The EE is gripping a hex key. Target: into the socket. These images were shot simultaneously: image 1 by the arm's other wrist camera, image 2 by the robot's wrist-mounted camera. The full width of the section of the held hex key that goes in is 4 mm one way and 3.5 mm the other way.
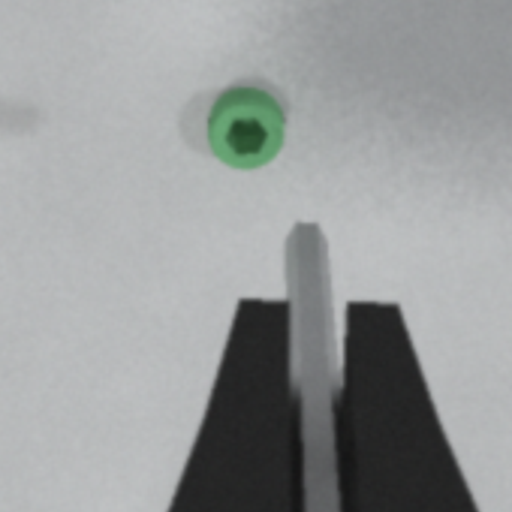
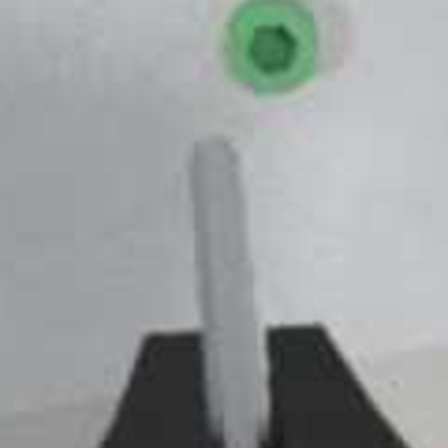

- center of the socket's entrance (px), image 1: (246, 136)
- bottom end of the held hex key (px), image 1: (306, 239)
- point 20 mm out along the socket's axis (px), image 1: (248, 223)
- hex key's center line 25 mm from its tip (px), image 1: (310, 332)
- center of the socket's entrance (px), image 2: (272, 49)
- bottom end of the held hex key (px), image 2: (213, 155)
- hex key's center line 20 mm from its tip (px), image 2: (226, 292)
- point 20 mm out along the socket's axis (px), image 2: (278, 114)
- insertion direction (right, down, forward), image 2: [-0.07, -0.47, 0.88]
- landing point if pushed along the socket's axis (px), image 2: (213, 67)
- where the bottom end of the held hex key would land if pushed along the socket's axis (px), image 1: (295, 125)

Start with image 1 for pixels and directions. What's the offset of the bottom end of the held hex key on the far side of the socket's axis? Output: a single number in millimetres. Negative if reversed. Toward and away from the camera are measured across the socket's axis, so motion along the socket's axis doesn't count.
-1

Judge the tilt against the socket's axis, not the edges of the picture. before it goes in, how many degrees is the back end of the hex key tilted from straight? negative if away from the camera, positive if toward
+11°

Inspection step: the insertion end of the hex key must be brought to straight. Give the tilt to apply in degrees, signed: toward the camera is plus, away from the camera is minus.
11°

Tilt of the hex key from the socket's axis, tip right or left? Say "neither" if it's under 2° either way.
neither

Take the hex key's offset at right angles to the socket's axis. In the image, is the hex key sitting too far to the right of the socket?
Yes

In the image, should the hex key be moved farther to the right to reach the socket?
No

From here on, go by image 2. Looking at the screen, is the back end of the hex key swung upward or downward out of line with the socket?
downward

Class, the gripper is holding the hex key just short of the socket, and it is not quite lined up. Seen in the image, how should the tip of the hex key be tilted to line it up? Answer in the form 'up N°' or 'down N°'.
down 11°

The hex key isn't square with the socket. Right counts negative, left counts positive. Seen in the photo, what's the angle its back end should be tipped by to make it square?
2°

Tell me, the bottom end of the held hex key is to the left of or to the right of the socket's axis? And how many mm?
left, 5 mm
